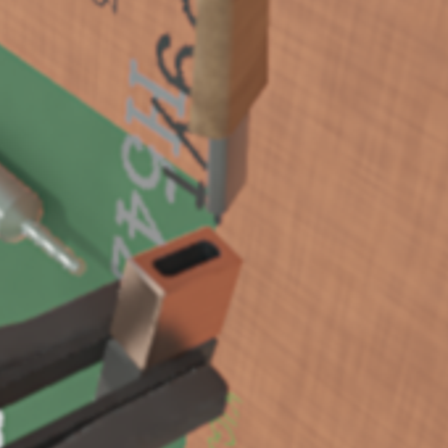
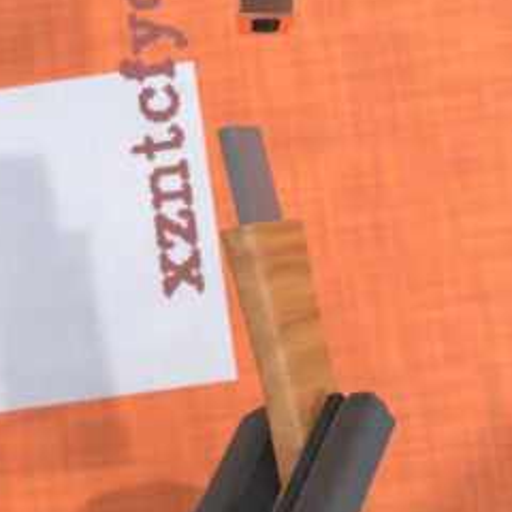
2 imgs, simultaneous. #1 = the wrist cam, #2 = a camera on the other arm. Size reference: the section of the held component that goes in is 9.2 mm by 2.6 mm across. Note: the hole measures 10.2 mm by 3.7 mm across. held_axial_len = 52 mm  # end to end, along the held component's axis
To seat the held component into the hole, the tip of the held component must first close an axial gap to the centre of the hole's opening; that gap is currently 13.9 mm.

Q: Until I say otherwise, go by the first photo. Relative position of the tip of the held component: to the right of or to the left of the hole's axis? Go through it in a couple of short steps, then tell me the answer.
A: Tip at (226,196), hole at (186,258)
Gap along the axis ≈ 13.9 mm
Pushed straight in, it lands at (203,275)
Its miss has a component of 21.1 px to the right
Scale that way ≈ 7.65 px/mm
Offset = 21.1 / 7.65 = 2.8 mm
So: right

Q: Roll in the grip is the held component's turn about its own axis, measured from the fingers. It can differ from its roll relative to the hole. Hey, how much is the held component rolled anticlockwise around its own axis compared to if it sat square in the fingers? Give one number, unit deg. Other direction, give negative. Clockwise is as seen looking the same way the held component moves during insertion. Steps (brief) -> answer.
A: Across its tip, its midline runs from (217,194) to (236,198)
Square in the fingers, that would run from (216,196) to (236,196)
So it's rolled about 21° clockwise
So: -21

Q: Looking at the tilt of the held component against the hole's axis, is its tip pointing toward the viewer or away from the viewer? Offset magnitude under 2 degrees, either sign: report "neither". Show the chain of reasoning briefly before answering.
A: If it were straight, the held component would be seen about 50° from end-on
It's seen about 57° from end-on
Its rear end leans 57 - 50 = 7° away from the viewer, so its tip points toward the viewer
So: toward

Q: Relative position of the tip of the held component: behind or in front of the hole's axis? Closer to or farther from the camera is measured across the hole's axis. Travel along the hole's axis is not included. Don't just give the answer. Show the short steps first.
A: The first photo: tip at (226,196), hole at (186,258)
The second photo: tip at (238,128), hole at (265,25)
Let g be the gap along the axis, d the offset away from the first photo's camera, and s the offset to the right in the first photo
s ≈ 2.8 mm
In the first photo it looks 8.7 mm out along the axis: 0.74 g + 0.67 d - 0.01 s = 8.7
In the second photo it looks 13.7 mm out along the axis: 0.98 g + 0.15 d + 0.11 s = 13.7
Solving: g = 14.0 mm, d = -2.5 mm
So: in front

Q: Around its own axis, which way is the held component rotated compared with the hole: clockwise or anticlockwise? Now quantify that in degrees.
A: anticlockwise, 29 degrees

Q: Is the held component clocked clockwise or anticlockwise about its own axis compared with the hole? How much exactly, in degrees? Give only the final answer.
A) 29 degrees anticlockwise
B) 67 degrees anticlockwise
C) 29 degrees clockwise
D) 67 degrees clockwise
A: A

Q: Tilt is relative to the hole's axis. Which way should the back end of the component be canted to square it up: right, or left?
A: It should be canted right.

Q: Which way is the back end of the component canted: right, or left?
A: It's canted left.
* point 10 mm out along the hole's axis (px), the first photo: (202,202)
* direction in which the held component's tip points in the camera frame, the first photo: [0.00, 0.86, 0.52]
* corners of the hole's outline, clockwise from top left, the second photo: (252,18), (280,18), (276,32), (250,32)
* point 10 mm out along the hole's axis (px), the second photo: (265,99)
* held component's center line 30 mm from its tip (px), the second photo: (292,351)
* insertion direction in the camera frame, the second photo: [0.00, -0.99, 0.14]
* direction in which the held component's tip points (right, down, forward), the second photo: [-0.23, -0.96, 0.18]
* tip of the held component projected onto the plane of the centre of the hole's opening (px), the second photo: (238,25)

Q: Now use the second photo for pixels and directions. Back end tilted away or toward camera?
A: toward
